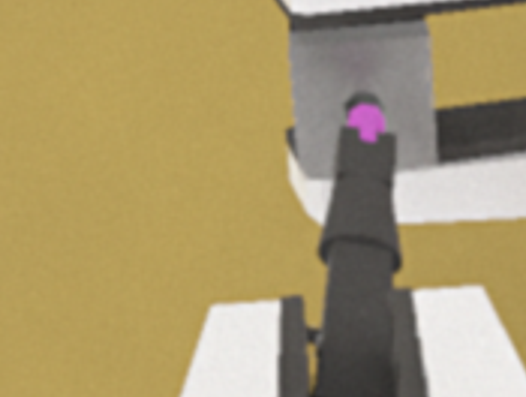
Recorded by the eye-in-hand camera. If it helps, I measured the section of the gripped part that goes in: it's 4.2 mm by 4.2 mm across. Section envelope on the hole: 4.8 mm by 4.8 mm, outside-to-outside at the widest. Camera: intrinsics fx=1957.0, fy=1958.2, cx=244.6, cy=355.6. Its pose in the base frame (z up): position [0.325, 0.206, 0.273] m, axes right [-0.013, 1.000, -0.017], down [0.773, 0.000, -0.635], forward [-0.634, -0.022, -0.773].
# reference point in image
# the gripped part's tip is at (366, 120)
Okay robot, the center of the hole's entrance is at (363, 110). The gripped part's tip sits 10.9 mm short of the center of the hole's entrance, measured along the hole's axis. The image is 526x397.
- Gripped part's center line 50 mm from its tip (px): (356, 340)
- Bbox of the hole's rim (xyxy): [344, 91, 382, 128]
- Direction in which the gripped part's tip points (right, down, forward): [0.07, -0.55, 0.84]
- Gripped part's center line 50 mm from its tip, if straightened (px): (384, 271)
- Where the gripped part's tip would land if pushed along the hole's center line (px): (362, 94)

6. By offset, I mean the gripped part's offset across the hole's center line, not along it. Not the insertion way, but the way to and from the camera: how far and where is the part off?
2.1 mm too close to the camera

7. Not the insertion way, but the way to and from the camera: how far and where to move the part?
2.1 mm farther from the camera

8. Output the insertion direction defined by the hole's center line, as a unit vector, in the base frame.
[-0.90, 0.00, -0.44]

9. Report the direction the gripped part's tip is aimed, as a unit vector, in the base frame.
[-0.95, 0.05, -0.30]

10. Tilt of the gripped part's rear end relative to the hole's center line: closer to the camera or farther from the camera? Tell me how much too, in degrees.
Farther, 8°

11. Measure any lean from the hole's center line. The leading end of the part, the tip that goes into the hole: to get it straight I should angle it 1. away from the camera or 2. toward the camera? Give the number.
1

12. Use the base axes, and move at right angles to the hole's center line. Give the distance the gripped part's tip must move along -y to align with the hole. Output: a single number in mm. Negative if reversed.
-0.1

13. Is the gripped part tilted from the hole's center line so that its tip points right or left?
Right

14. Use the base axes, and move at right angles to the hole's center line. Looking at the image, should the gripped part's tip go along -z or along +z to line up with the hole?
-z
